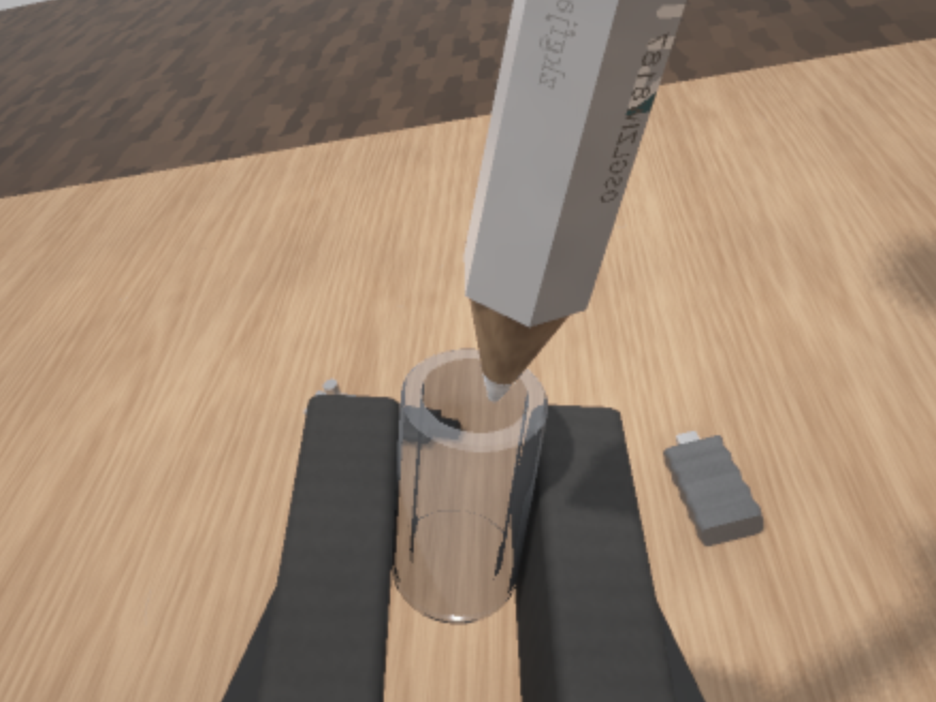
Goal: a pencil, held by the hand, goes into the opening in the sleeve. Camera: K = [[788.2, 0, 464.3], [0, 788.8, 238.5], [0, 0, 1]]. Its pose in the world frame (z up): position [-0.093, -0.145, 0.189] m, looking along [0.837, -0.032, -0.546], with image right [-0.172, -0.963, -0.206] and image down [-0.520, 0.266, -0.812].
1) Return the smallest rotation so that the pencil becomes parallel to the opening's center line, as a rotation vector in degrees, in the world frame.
[-4, 4, 1]
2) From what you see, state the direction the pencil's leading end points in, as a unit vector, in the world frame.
[0.08, 0.35, -0.93]
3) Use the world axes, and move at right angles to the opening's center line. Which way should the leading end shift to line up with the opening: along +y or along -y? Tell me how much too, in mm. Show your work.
Move right ≈ -1.7 mm, along [-0.27, -0.92, -0.28]
Move to the far side ≈ 10.6 mm, along [0.96, -0.26, -0.08]
y: -1.7 × -0.92 + 10.6 × -0.26 = -1.2 mm
=> -y, 1.2 mm
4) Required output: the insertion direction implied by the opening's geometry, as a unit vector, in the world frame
[0.00, 0.29, -0.96]
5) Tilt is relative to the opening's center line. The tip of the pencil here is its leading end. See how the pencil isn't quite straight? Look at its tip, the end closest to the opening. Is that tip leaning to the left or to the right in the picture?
Left
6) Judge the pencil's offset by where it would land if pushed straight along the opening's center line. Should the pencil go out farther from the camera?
Yes
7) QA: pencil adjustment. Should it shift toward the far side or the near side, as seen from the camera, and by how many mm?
Far side, 10.6 mm
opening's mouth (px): (475, 393)
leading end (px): (493, 397)
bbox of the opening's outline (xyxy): [421, 358, 528, 432]
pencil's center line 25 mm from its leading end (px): (566, 113)
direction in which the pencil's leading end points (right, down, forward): [-0.16, 0.81, 0.56]
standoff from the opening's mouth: 9.4 mm
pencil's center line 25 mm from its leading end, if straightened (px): (533, 99)
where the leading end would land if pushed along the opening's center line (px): (482, 479)
